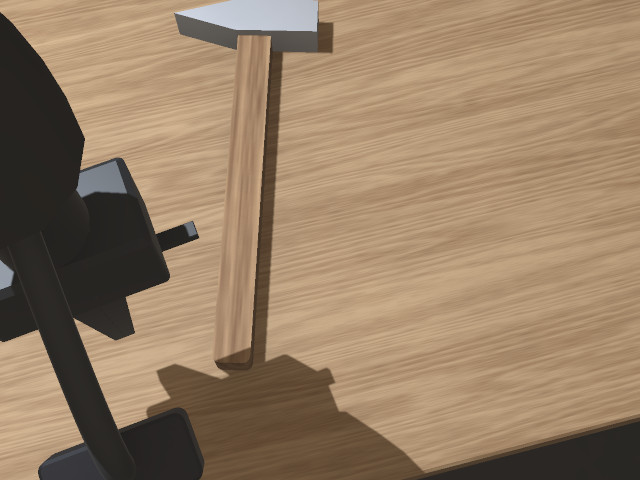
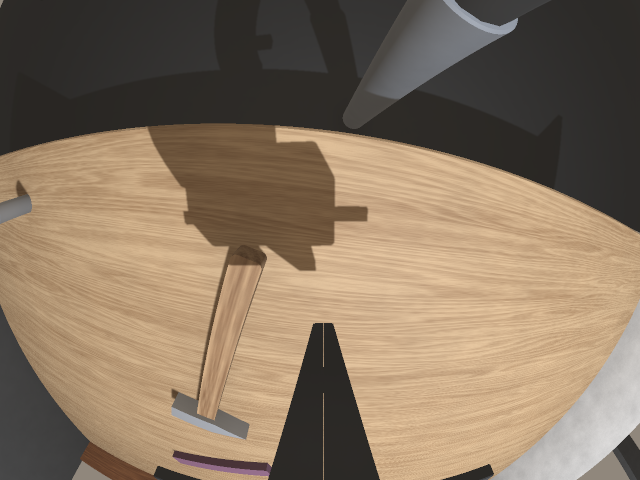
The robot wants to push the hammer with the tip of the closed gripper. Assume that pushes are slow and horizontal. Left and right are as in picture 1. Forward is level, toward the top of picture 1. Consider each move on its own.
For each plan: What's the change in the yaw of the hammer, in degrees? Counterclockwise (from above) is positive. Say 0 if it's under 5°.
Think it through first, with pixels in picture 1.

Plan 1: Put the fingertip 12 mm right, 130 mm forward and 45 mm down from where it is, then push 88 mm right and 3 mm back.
Center of mass: (259, 46)
Path: (169, 174) to (290, 177)
Looking along the push, its line passes 107 mm right of the center of mass.
Pushing on the right turns it counterclockwise.
Answer: 23

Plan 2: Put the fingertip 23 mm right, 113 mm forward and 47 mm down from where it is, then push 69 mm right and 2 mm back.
Center of mass: (259, 46)
Path: (182, 198) to (279, 200)
Looking along the push, its line passes 124 mm right of the center of mass.
Pushing on the right turns it counterclockwise.
Answer: 18

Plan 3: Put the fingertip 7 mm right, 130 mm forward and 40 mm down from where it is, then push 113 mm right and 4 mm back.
Center of mass: (259, 46)
Path: (161, 171) to (319, 175)
Looking along the push, its line passes 107 mm right of the center of mass.
Pushing on the right turns it counterclockwise.
Answer: 31
